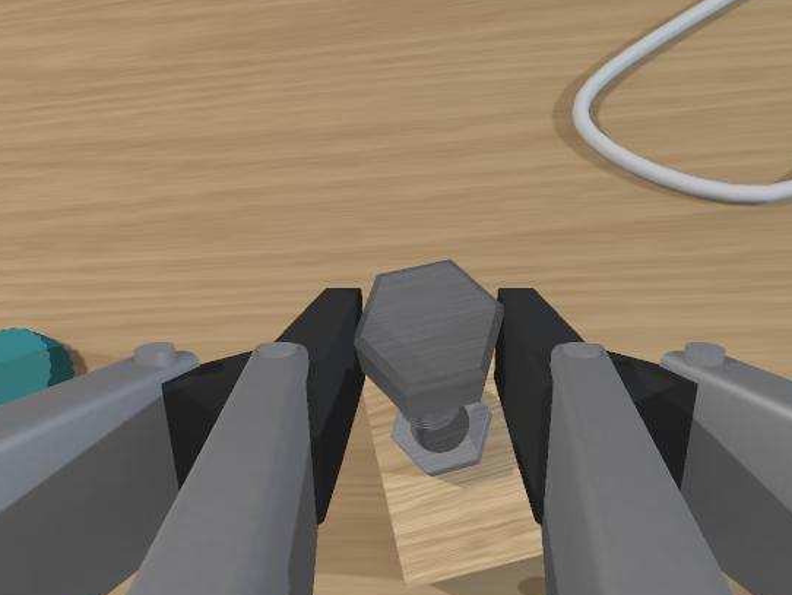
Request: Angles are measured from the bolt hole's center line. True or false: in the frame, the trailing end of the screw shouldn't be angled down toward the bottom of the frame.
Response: False
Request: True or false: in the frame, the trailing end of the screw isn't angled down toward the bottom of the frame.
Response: True
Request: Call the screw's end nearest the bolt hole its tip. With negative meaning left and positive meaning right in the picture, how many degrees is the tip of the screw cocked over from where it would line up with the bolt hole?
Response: -9.3°
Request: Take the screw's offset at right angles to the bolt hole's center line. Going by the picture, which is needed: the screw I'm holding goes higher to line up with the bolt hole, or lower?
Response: lower
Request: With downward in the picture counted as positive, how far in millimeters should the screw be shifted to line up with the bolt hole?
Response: +3 mm
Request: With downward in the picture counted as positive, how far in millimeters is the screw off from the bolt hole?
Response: -3 mm
